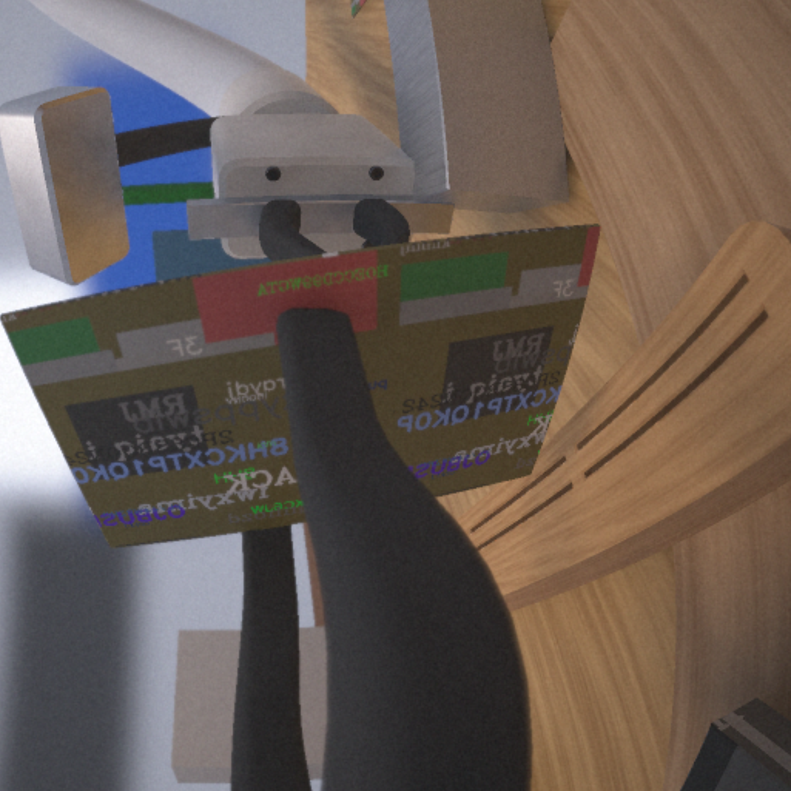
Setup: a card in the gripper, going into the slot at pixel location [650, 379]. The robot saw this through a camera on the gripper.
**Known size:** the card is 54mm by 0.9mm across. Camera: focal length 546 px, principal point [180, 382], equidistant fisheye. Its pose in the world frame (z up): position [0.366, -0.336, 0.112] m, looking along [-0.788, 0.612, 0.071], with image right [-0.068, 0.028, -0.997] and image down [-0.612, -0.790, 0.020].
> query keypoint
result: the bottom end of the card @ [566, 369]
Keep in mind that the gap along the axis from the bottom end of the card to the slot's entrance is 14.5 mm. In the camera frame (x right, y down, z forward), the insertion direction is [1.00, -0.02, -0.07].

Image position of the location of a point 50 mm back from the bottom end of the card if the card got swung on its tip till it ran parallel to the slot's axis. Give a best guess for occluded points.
[285, 374]
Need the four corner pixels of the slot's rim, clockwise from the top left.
[738, 277], [743, 284], [578, 448], [577, 443]
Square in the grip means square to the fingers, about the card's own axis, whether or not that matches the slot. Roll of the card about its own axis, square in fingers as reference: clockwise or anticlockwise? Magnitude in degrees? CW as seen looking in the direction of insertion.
anticlockwise, 10 degrees
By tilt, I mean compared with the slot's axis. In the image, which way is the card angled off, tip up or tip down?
Tip up
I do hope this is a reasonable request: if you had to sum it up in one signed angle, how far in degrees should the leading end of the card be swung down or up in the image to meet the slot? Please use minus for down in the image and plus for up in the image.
-8°
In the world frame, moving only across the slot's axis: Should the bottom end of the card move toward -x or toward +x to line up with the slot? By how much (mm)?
+x, 4.7 mm
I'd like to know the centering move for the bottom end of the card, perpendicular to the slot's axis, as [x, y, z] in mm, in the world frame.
[4.7, -6.1, 0.0]
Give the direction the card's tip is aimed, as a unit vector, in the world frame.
[0.12, 0.09, -0.99]
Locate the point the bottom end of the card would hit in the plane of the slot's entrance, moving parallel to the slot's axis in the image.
[623, 368]
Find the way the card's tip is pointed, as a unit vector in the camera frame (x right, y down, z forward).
[0.98, -0.16, -0.11]
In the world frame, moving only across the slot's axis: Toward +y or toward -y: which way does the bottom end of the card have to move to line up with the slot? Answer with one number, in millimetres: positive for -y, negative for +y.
6.1
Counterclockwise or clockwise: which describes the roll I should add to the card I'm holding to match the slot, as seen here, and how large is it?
Clockwise, 19°.
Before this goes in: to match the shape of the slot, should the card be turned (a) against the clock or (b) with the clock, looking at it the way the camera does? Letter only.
b
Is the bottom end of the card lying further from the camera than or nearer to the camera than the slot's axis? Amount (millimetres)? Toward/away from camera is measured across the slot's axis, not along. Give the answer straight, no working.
further, 7.5 mm
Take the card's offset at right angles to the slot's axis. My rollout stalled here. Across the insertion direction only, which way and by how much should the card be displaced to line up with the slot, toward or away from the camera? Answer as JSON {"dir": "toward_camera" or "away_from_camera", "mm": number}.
{"dir": "toward_camera", "mm": 7.5}
